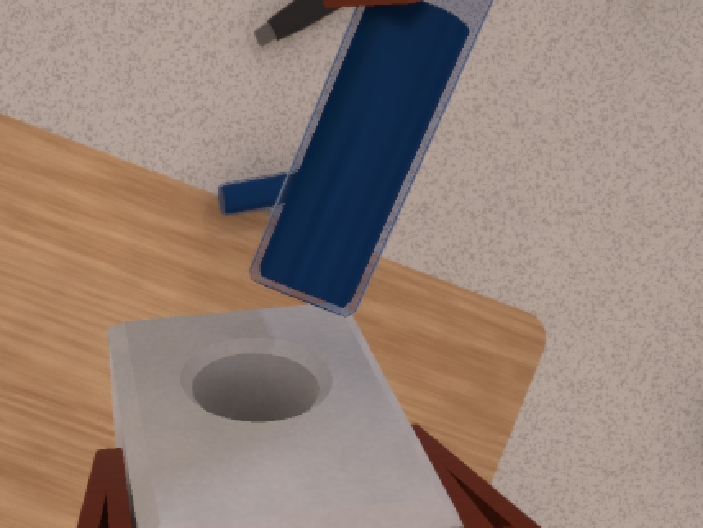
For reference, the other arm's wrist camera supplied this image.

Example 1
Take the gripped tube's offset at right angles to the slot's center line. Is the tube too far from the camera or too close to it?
Too close to the camera, by 2 mm.
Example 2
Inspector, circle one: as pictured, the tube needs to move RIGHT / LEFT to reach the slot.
Left
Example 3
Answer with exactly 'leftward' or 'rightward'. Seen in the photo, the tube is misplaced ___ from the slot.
rightward
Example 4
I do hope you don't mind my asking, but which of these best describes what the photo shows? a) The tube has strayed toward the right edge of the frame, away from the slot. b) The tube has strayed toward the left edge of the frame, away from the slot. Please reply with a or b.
a
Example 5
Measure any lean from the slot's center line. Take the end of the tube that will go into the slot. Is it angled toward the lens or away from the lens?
Toward the lens
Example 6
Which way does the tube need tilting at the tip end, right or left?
Right
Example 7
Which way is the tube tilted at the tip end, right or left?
Left
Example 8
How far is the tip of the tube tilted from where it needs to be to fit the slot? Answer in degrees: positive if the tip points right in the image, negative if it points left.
-19°
